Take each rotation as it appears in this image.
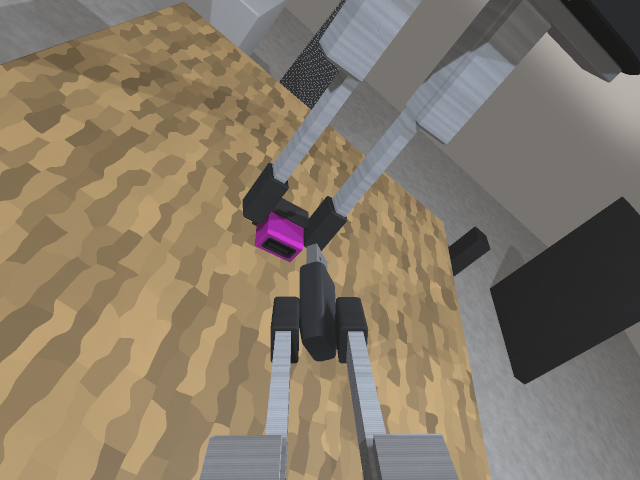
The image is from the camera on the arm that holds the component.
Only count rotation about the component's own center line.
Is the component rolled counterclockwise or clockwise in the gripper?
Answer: Counterclockwise

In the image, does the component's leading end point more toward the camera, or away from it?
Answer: Away

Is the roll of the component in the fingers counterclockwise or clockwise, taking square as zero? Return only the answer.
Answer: Counterclockwise
